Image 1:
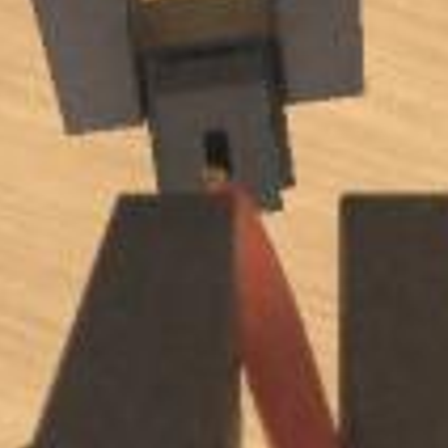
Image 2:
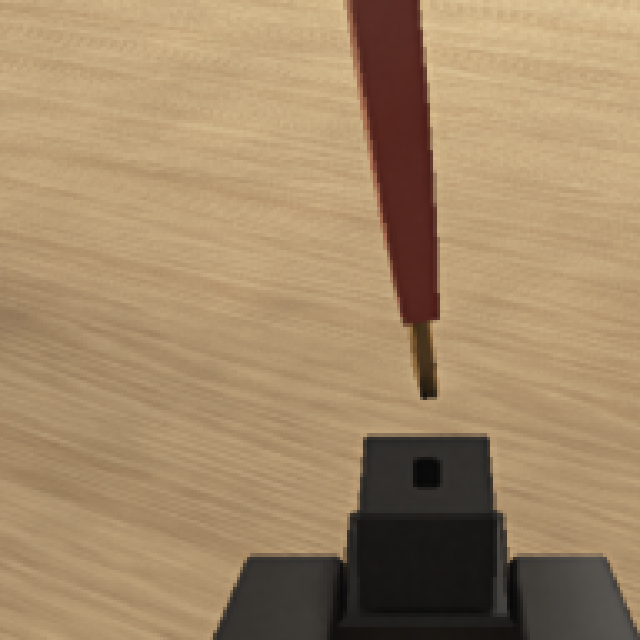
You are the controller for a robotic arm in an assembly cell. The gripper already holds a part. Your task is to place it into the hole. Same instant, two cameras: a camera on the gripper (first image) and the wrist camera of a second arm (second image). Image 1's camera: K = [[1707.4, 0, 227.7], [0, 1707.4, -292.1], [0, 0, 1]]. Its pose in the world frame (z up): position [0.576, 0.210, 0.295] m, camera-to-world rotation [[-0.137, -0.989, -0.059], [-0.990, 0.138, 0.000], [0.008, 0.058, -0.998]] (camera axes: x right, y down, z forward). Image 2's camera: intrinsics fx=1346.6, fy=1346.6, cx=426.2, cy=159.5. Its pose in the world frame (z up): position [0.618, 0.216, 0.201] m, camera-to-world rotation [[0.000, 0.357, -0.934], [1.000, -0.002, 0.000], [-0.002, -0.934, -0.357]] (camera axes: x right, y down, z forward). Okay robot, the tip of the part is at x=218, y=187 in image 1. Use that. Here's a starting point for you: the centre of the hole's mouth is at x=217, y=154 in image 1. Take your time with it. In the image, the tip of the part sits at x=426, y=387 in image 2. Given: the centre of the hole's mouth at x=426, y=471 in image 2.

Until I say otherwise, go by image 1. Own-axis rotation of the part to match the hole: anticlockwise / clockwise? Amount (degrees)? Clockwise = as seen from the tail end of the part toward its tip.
9° clockwise
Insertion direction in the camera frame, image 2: [0.00, 0.96, 0.28]
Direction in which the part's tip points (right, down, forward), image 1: [-0.10, 0.00, 1.00]
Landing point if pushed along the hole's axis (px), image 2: x=426, y=471
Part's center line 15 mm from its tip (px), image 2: x=406, y=217
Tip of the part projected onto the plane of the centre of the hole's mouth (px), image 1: x=217, y=154
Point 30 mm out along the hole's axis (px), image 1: x=222, y=309
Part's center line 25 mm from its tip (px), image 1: x=250, y=281
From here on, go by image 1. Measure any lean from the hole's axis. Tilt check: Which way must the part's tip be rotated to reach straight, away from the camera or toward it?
The tip must be rotated 8° toward the camera.
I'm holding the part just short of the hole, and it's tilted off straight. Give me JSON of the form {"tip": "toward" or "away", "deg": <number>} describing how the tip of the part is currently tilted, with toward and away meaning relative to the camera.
{"tip": "away", "deg": 8}
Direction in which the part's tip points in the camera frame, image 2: [0.10, 0.91, 0.40]
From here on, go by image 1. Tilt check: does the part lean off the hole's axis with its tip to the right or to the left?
Left
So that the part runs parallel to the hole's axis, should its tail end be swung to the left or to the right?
Left
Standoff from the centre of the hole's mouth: 7.5 mm
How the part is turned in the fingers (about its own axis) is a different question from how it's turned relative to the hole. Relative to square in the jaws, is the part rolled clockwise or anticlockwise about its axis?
Anticlockwise
